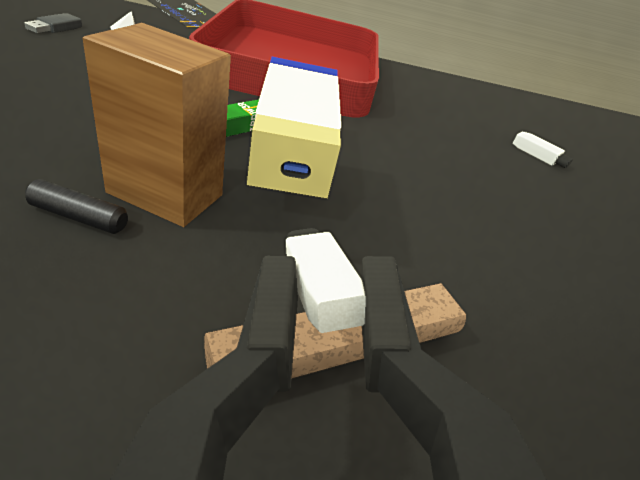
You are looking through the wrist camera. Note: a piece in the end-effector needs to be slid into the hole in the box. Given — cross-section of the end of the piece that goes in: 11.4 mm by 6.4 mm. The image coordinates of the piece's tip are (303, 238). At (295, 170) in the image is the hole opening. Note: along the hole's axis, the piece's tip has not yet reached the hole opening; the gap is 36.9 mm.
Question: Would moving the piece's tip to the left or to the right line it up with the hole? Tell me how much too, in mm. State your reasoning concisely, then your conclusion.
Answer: Tip at (303, 238), hole at (295, 170)
Gap along the axis ≈ 36.9 mm
Pushed straight in, it lands at (306, 176)
Its miss has a component of 11.3 px to the right
Scale that way ≈ 2.62 px/mm
Offset = 11.3 / 2.62 = 4.3 mm
Answer: Left, 4.3 mm

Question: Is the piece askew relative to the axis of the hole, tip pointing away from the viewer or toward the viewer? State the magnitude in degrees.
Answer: Away, 17°

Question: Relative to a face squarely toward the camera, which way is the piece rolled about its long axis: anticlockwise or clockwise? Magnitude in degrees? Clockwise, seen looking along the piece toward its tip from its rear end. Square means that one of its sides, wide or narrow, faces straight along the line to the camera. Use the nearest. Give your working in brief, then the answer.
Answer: Across its tip, its midline runs from (285, 240) to (320, 235)
Square to the camera, that would run from (287, 246) to (318, 230)
So it's rolled about 22° clockwise
Answer: Clockwise, 22°

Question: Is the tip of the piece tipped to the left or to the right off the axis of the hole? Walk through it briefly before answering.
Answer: Tip at (303, 238)
30 mm back along its center line: (327, 285)
If it were straight, that would be at (298, 310)
The difference has a component of 25.7 px to the right
At about 3.83 px/mm, that's 25.7 / 3.83 = 6.7 mm
Its rear end leans asin(6.7 / 30) = 13° that way, so its tip points to the left
Answer: Left

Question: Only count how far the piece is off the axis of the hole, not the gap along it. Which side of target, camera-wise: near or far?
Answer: Far.

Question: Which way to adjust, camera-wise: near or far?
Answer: Near.

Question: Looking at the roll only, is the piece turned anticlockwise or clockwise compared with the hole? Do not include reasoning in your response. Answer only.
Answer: Anticlockwise

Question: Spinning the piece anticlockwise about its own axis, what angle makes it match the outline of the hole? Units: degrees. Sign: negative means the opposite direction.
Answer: -11

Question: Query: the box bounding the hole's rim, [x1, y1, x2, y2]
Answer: [280, 161, 311, 178]

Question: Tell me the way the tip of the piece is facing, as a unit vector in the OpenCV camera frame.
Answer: [-0.24, -0.41, 0.88]
